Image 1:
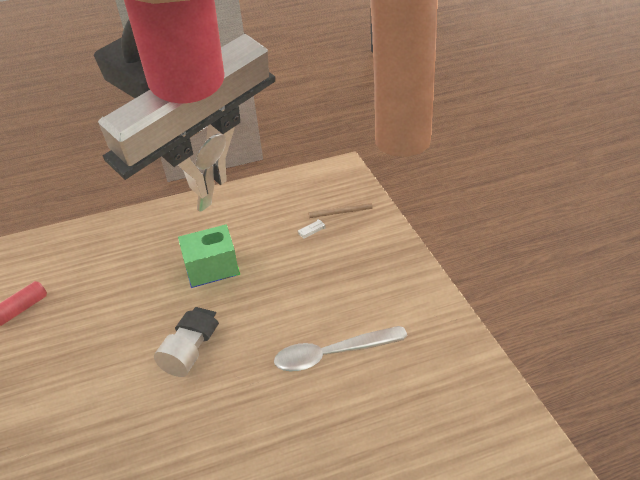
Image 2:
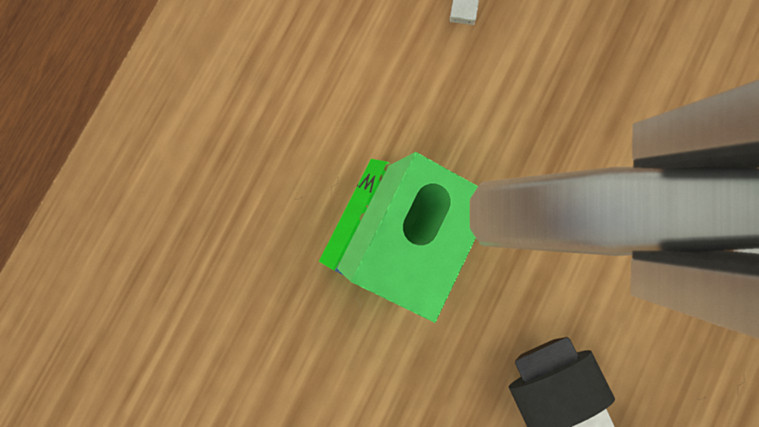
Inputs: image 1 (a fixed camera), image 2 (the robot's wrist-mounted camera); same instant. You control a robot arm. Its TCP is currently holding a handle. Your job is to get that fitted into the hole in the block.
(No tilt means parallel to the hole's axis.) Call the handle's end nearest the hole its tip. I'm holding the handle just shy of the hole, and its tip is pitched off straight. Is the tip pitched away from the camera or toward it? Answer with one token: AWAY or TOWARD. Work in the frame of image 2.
TOWARD
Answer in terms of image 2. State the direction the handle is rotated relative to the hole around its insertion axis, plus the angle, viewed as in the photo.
counterclockwise, 26.6°
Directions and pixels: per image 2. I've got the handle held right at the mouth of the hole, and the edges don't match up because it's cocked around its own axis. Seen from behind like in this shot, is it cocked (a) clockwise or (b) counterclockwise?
b
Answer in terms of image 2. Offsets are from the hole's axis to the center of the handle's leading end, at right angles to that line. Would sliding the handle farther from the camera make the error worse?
No
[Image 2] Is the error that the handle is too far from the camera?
No
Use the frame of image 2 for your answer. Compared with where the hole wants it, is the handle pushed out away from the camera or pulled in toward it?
Pulled in
